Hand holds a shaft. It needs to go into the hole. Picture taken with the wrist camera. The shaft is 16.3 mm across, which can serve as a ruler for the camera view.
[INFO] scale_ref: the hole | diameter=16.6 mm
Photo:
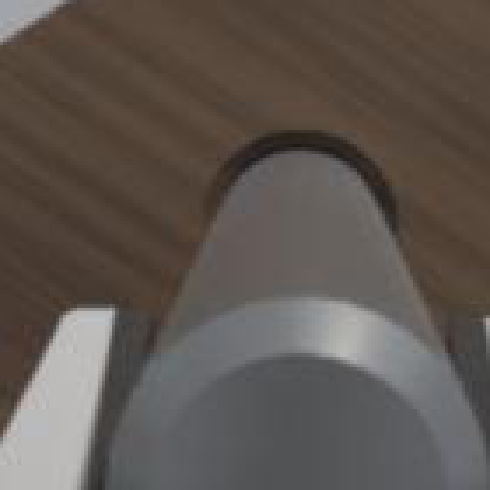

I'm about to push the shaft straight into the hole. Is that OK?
Yes. It's lined up and straight, so slide it straight in.
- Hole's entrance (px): (299, 229)
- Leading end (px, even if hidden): (299, 230)
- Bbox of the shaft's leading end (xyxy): [237, 167, 361, 293]
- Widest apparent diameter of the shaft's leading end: 126 px
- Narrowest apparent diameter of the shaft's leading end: 123 px
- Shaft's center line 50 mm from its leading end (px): (299, 340)
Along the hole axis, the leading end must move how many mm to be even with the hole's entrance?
Unclear when looking along the axis: about 0 to 6 mm. A look from the side would settle it.
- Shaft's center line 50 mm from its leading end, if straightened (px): (294, 341)
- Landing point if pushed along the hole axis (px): (299, 230)
